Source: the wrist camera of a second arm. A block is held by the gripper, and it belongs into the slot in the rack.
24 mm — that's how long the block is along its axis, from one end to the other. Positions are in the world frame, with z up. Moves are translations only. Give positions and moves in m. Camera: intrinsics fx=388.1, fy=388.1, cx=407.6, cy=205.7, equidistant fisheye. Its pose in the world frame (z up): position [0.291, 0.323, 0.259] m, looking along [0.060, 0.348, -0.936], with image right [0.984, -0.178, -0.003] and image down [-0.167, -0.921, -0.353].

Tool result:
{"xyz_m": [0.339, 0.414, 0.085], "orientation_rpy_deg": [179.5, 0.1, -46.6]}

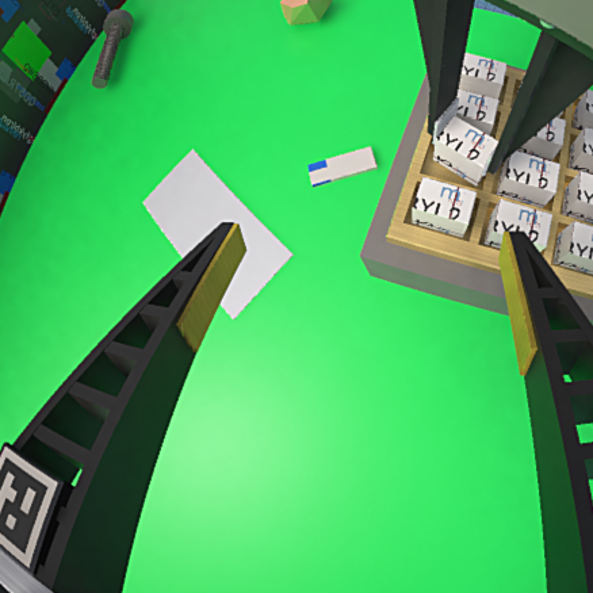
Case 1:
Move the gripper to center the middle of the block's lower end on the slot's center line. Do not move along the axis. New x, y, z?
[0.335, 0.414, 0.085]
